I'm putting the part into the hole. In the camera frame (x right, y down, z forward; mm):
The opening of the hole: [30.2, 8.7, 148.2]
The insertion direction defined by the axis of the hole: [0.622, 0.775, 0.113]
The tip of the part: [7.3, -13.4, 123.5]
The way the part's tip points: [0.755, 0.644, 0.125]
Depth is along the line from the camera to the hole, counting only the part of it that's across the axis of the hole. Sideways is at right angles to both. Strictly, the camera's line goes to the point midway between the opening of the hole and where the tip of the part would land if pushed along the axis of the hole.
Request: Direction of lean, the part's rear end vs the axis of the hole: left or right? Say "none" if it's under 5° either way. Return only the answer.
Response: left

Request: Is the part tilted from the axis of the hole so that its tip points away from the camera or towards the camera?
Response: away

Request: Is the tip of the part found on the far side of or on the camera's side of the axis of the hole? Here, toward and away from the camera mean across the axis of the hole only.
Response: camera's side
